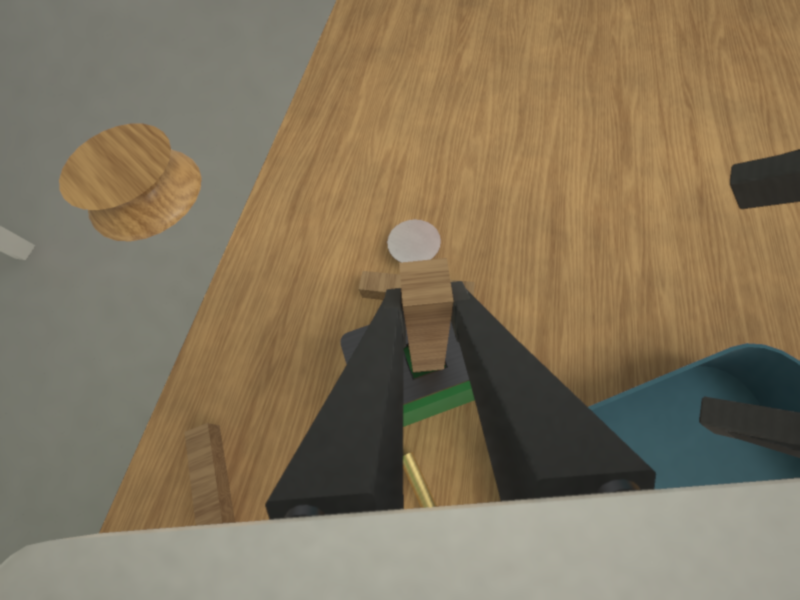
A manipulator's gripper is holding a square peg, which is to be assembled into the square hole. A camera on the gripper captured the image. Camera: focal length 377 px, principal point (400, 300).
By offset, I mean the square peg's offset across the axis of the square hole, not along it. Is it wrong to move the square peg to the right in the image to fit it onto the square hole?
Yes

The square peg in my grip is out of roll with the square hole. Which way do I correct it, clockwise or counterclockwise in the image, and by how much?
Counterclockwise, by 14.8°.

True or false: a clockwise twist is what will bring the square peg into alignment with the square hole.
False

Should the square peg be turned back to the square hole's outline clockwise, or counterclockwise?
counterclockwise
